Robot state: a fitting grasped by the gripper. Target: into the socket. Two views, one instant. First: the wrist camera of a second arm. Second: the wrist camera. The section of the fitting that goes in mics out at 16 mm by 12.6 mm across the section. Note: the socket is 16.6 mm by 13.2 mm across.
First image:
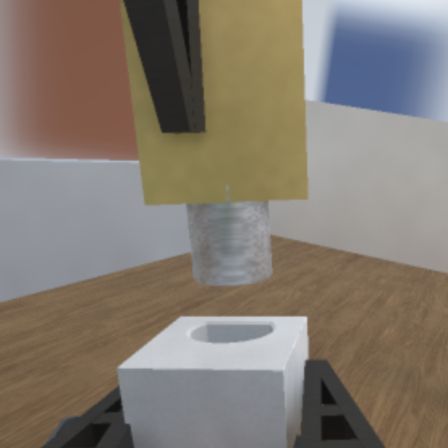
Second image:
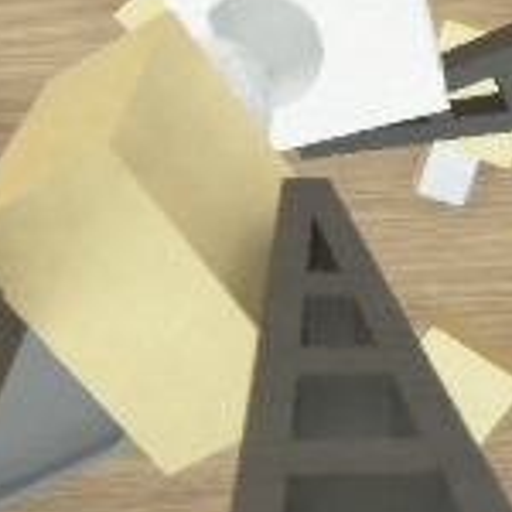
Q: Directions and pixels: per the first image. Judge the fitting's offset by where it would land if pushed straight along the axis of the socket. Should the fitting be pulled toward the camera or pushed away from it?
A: pulled

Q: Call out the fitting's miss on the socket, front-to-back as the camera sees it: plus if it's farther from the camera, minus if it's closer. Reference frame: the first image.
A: +5 mm

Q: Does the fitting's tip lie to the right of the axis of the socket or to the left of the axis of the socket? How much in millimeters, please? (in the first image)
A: Right, 1 mm

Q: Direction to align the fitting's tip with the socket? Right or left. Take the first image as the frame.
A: Left

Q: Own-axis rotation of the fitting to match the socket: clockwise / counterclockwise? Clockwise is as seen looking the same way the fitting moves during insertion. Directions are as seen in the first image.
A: Clockwise
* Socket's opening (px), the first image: (231, 328)
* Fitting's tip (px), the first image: (233, 277)
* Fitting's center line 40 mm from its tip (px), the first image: (216, 60)
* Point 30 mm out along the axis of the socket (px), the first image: (219, 172)
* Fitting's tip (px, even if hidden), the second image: (209, 95)
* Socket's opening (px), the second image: (258, 54)
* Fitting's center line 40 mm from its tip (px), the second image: (155, 271)
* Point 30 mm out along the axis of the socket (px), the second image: (234, 158)
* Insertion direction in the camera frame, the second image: [-0.03, -0.46, 0.89]
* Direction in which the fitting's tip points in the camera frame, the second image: [-0.03, -0.46, 0.89]
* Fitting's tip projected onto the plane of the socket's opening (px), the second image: (218, 67)
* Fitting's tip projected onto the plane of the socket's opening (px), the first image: (236, 321)
